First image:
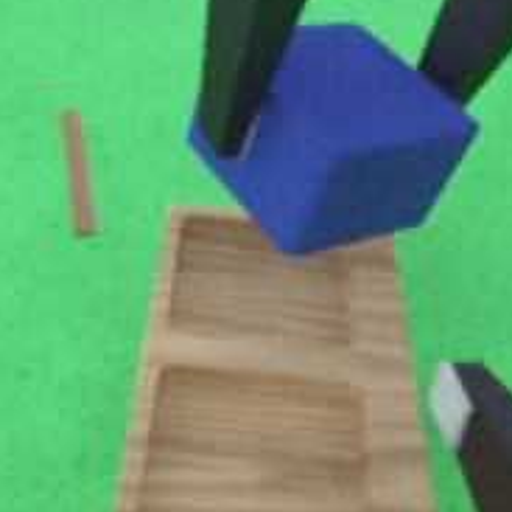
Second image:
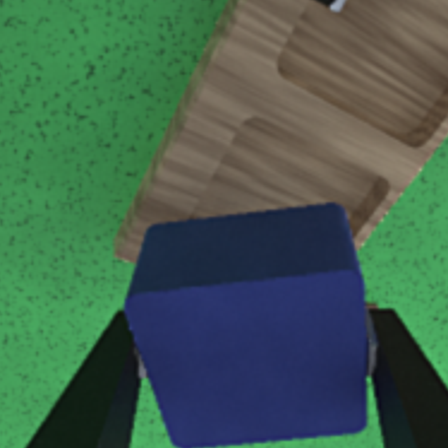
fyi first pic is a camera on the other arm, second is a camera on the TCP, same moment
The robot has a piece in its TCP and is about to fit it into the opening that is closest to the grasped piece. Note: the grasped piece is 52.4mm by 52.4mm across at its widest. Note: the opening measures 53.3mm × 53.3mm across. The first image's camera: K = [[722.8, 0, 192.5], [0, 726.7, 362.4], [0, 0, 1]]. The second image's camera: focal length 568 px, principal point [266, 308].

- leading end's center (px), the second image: [256, 295]
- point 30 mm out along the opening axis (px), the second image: [302, 284]
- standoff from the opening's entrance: 0.0266 m
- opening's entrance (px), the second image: [280, 222]
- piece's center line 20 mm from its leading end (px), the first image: [332, 117]

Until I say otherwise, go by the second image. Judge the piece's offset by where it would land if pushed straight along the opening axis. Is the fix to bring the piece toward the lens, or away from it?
Toward the lens, 1.7 mm.
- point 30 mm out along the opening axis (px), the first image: [276, 190]

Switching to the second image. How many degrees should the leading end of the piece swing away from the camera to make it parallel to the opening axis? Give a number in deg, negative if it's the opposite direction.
-8

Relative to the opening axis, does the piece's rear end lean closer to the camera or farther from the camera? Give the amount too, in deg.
8° closer

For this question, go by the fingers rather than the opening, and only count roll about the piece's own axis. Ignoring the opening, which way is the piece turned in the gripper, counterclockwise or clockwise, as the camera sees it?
It's turned counterclockwise in the gripper.

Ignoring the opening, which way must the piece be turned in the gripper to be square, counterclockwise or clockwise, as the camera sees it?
It must be turned clockwise in the gripper.

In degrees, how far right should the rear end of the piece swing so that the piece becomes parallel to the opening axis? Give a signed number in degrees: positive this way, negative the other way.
8

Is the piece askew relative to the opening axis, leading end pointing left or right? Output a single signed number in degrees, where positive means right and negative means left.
8
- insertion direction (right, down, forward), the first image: [-0.04, 0.66, 0.75]
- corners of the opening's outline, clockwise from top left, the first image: [183, 213], [348, 227], [359, 349], [164, 331]
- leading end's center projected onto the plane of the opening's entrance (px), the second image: [241, 239]
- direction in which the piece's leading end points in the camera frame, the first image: [-0.24, 0.63, 0.73]
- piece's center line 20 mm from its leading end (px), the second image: [256, 342]
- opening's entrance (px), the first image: [263, 275]
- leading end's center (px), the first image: [305, 180]
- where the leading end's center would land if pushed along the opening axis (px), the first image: [291, 255]

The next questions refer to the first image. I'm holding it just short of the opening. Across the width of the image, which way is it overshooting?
To the right.

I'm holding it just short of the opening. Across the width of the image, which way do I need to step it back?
To the left.
